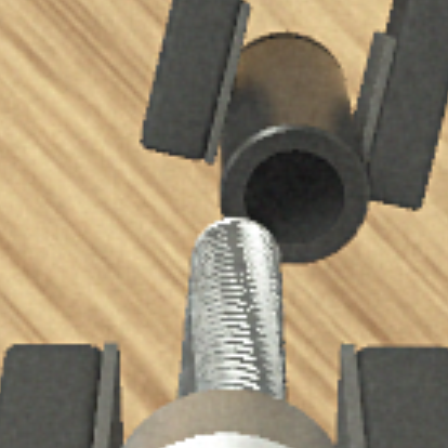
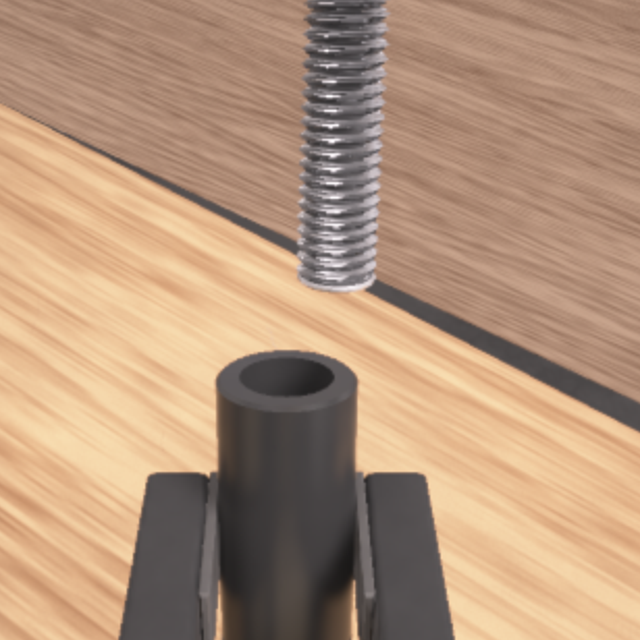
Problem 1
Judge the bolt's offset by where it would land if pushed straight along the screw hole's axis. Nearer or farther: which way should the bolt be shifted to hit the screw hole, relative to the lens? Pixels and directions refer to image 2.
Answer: Nearer

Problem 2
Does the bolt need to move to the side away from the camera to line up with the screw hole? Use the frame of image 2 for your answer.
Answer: No

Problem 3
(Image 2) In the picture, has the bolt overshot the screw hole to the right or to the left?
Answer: It has overshot to the right.

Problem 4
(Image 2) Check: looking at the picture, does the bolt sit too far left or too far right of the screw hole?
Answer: Too far right

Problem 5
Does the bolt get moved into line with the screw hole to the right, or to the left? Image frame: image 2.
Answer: left

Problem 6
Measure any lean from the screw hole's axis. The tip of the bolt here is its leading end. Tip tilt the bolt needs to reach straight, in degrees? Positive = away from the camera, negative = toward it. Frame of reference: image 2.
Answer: -2°
